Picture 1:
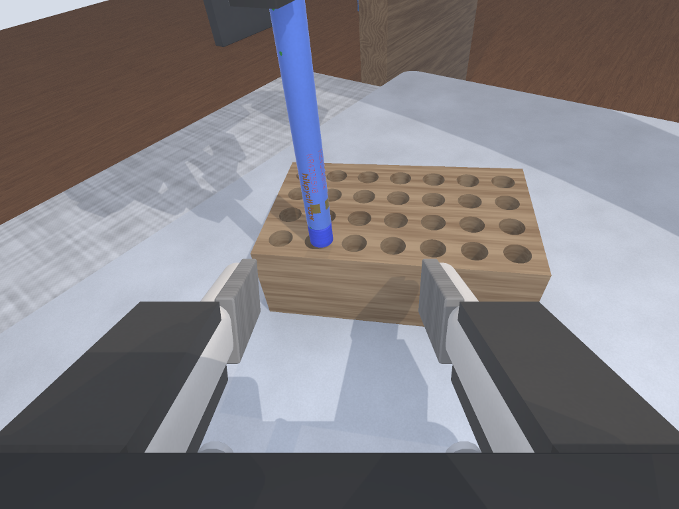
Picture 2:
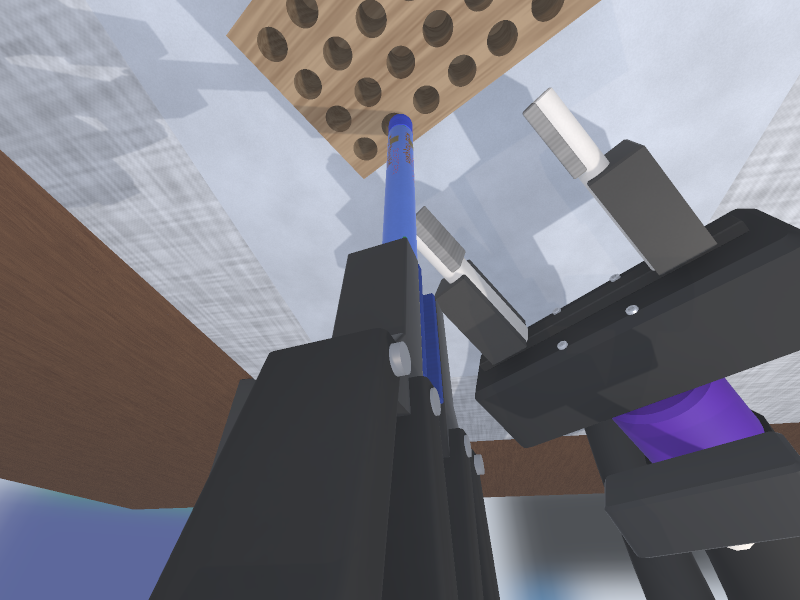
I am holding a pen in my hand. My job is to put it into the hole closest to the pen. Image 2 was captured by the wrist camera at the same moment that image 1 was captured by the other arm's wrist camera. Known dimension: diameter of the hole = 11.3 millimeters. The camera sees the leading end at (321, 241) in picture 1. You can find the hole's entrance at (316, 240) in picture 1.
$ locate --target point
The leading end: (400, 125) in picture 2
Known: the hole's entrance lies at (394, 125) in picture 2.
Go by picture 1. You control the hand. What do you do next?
Shift the pen 2.3 mm left and 1.9 mm farther from the camera. Then guide it straight in.
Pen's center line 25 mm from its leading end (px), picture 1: (315, 197)
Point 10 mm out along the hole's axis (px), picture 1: (314, 224)
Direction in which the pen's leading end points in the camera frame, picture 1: [0.08, 0.70, 0.71]
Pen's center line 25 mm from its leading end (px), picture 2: (400, 153)
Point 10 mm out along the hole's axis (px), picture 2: (393, 136)
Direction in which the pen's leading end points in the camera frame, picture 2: [0.01, -0.77, 0.64]
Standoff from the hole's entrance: 1.0 mm
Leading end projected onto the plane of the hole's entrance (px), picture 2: (400, 124)
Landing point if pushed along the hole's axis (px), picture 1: (322, 242)
